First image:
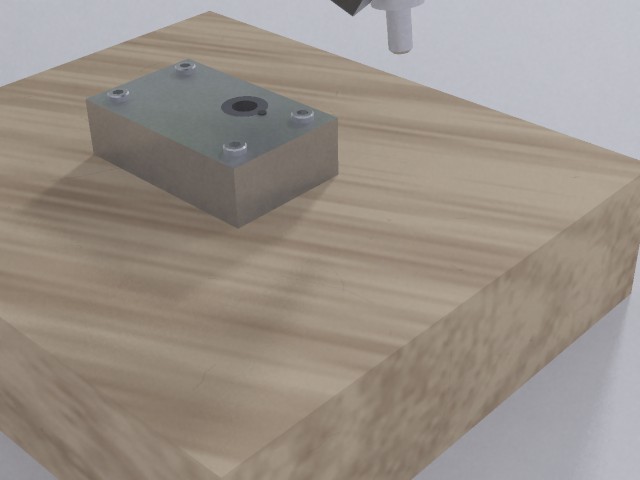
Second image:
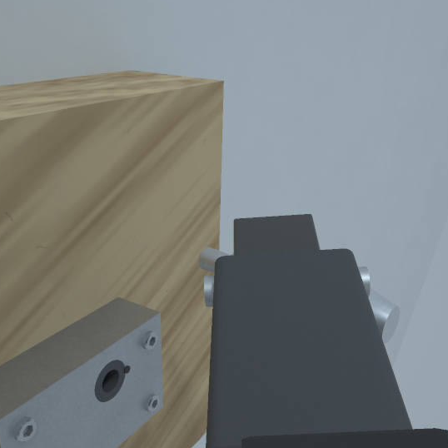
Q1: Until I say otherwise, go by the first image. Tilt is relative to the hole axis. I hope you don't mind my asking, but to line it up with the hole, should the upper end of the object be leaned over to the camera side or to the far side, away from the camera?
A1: Camera side
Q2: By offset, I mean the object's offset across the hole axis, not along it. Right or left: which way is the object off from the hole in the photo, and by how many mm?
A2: Right, 35 mm
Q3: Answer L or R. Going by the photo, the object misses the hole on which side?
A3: R
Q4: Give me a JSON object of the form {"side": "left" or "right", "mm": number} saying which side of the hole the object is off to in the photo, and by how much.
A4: {"side": "right", "mm": 35}
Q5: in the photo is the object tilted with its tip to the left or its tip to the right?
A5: right
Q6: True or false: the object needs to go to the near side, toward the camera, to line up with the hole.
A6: True
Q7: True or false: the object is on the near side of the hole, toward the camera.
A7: False
